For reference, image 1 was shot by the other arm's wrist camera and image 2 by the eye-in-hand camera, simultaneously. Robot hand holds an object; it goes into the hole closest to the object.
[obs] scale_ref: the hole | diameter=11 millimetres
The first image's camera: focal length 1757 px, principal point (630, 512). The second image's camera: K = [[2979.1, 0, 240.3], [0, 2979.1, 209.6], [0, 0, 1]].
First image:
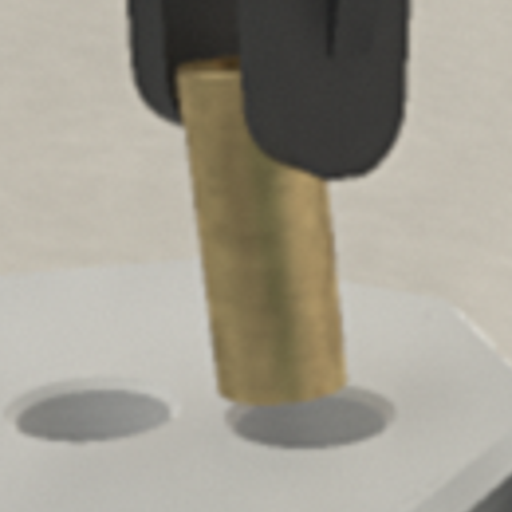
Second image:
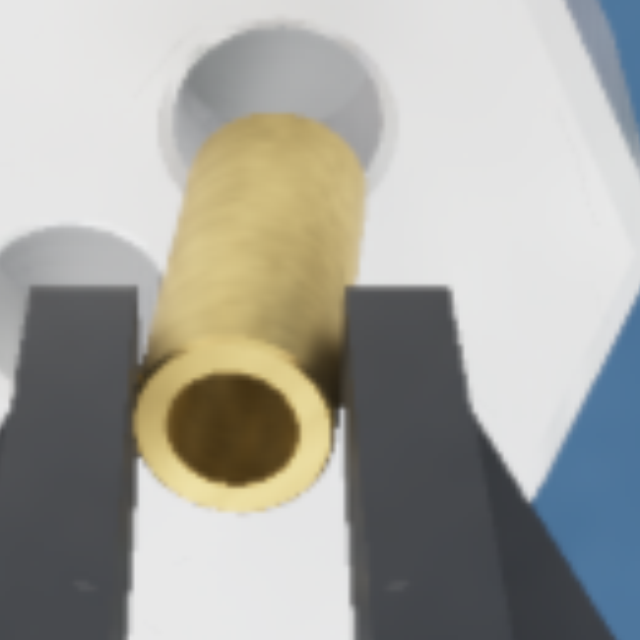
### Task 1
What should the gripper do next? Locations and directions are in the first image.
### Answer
Swing the object's back end 3.2° to the right and 4.6° nearer to the camera, pivoting on its tip. Move the object 2 mm to the right and 1 mm further from the camera. Then guide it straight in.
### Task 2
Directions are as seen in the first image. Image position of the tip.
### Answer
(282, 384)
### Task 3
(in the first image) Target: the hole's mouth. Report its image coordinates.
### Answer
(310, 414)
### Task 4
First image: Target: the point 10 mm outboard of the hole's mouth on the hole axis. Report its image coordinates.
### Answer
(305, 284)
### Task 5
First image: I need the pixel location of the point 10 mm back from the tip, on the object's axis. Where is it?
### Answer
(267, 247)
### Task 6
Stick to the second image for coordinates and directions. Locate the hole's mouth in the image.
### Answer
(277, 128)
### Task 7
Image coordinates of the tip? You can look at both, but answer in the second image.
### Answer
(277, 193)
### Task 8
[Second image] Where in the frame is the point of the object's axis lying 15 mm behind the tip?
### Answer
(249, 343)
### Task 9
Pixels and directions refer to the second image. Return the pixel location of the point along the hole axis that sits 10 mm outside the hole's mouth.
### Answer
(279, 220)
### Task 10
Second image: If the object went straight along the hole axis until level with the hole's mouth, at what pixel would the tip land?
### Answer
(276, 167)
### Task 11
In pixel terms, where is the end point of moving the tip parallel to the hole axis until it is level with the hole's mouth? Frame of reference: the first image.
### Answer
(284, 422)
